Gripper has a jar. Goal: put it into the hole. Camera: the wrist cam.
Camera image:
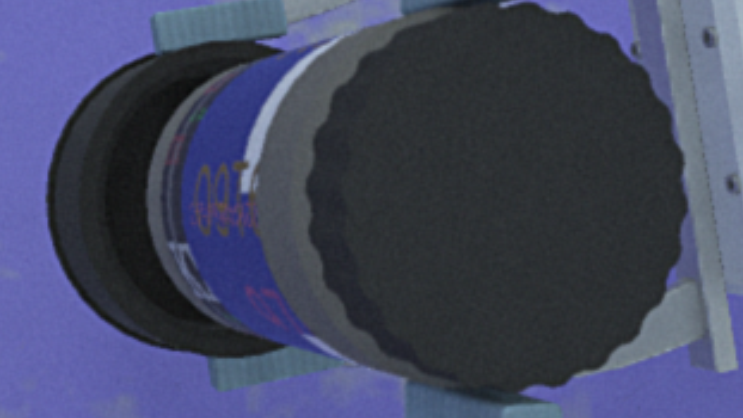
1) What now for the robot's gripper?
It's lined up and straight, so push it straight in.

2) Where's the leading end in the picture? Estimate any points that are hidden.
[277, 198]

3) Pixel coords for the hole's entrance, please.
[236, 198]

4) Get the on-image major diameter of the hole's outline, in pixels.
264 px

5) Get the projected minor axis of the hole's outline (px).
250 px

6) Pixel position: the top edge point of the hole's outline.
[235, 66]

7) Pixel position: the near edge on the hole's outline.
[106, 199]

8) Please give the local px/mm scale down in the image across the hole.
4.8

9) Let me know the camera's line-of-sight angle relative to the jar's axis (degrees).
19.9 deg

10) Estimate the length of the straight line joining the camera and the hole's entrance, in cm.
28.1 cm

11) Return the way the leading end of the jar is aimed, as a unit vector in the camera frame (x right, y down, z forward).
[-0.32, 0.03, 0.95]

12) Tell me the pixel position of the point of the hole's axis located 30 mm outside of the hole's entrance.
[286, 198]

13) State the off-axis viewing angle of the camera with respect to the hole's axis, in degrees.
18.1 deg

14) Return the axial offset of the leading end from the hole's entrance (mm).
25 mm

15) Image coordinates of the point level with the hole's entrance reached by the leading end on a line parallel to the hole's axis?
[236, 198]

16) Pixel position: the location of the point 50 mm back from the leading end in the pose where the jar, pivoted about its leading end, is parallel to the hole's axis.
[387, 197]
